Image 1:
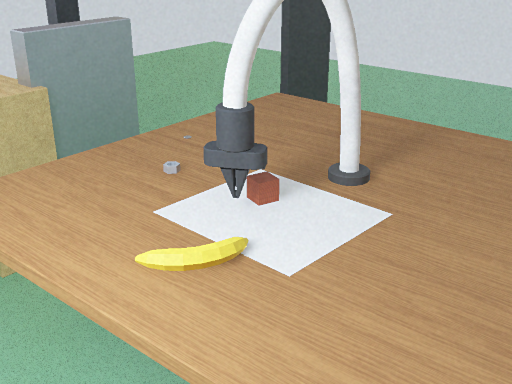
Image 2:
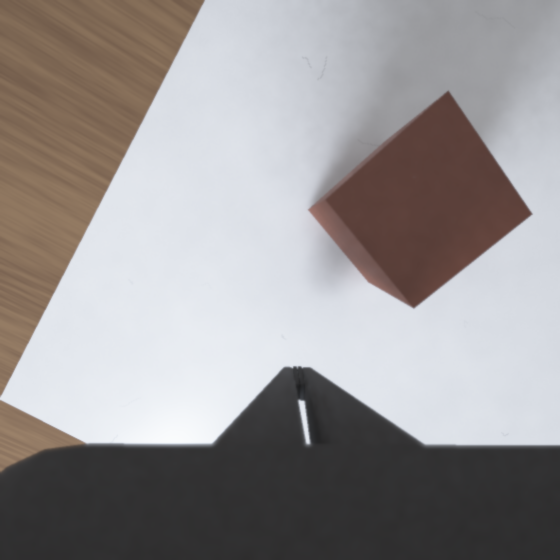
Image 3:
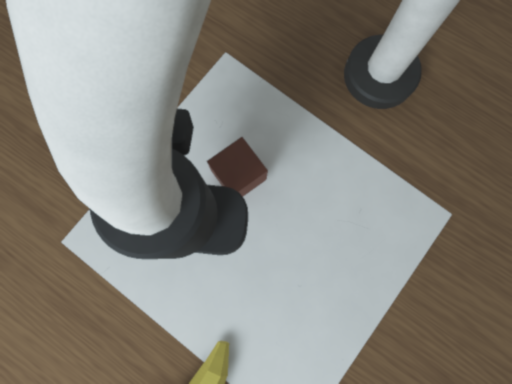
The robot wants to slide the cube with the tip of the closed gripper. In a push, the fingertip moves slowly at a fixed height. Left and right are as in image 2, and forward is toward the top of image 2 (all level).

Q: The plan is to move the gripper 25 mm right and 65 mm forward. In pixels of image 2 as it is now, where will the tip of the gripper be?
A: [364, 213]

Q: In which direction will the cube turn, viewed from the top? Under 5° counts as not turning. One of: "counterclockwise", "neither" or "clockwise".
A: clockwise

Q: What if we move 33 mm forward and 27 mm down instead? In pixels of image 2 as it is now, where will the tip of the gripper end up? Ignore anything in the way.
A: [293, 283]

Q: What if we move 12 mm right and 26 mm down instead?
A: [316, 347]

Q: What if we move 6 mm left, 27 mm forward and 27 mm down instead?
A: [280, 295]
